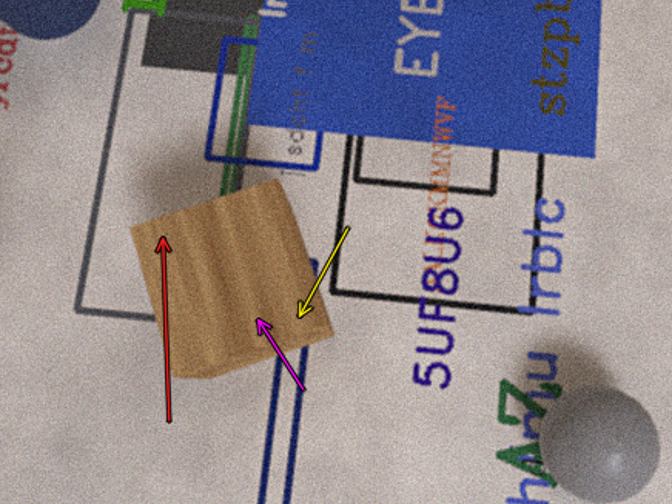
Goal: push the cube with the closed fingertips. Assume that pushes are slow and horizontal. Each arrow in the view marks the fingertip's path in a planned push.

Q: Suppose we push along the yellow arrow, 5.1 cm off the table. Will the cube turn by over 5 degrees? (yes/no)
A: yes
